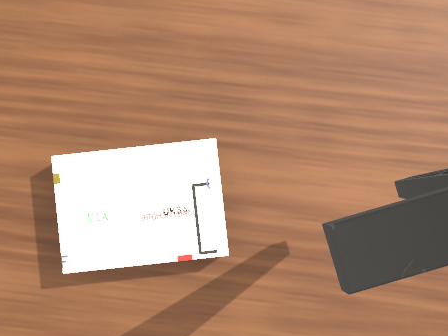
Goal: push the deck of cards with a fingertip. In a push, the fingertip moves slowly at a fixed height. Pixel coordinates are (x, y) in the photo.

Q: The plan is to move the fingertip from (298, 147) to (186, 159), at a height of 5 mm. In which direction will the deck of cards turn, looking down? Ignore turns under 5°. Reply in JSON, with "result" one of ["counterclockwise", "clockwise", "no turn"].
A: {"result": "counterclockwise"}
